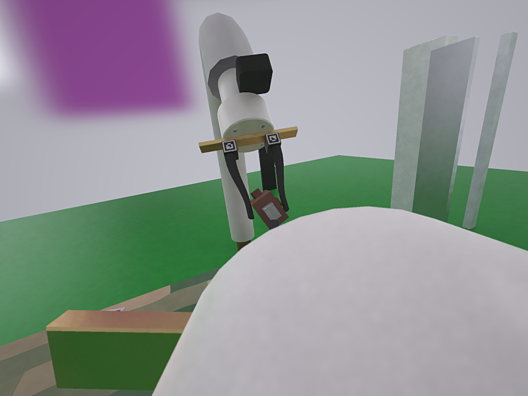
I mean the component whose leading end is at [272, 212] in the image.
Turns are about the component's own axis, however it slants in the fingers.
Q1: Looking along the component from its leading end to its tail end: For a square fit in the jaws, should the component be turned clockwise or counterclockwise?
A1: Clockwise
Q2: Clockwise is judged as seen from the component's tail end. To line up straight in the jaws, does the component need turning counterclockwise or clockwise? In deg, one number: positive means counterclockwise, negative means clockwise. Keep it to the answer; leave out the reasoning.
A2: 25
